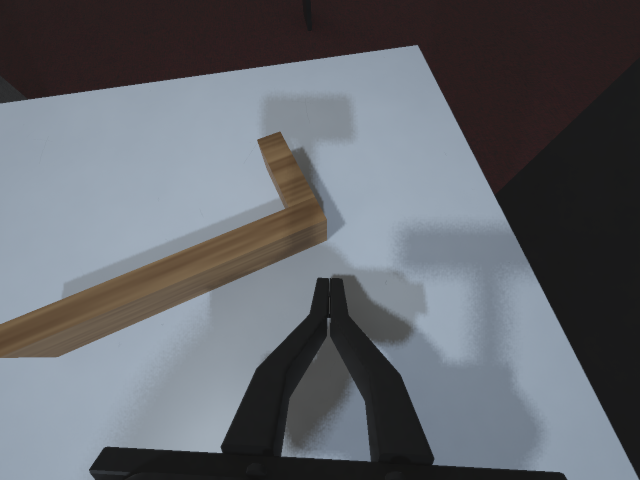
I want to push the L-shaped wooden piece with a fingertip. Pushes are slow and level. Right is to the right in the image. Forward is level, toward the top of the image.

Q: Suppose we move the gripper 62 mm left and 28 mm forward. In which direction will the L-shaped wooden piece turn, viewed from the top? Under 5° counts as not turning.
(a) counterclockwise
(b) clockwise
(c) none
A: a

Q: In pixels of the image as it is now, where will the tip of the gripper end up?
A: (225, 242)

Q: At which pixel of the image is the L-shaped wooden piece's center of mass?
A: (214, 250)

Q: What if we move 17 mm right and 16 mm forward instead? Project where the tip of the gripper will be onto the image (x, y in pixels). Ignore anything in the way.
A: (359, 261)
